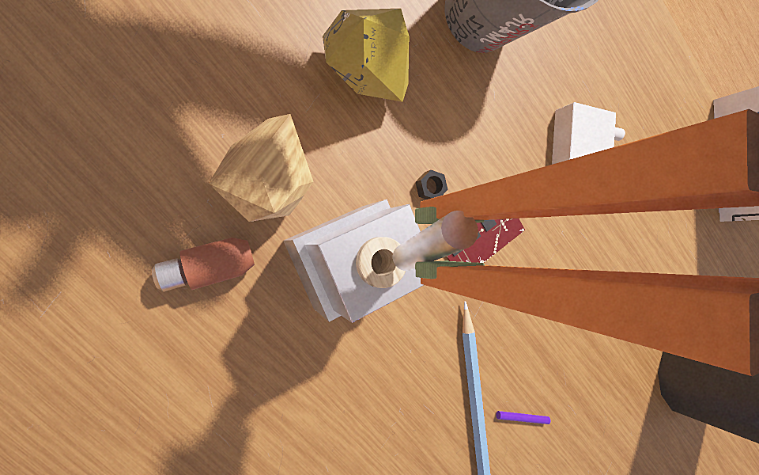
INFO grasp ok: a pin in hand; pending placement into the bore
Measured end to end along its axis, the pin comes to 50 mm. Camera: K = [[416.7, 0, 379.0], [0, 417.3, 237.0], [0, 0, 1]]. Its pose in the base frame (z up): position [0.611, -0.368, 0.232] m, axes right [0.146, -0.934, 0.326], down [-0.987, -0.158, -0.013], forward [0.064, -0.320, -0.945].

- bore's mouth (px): (383,262)
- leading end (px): (405,257)
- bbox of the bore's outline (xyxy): [371, 249, 396, 276]
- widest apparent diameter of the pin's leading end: 27 px
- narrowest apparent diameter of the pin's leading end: 26 px
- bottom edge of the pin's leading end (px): (405,270)
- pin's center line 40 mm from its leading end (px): (446,236)
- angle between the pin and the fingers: 22°
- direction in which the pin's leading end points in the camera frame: [-0.22, 0.19, 0.96]
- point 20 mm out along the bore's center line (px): (403,265)
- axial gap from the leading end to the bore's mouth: 10.8 mm
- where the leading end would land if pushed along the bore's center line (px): (395,256)
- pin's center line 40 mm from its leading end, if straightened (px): (461,261)
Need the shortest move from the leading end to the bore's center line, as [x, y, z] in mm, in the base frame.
[-3.0, 4.3, 0.0]
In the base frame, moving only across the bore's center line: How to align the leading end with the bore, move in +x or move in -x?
-x
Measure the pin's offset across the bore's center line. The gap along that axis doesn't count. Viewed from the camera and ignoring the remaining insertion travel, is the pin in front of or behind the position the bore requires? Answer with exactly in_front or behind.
behind
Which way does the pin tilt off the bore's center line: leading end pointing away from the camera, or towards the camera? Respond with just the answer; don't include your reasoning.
away
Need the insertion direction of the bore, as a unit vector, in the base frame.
[0.00, 0.00, -1.00]
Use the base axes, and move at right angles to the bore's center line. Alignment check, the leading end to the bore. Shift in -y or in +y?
+y
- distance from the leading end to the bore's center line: 5.3 mm
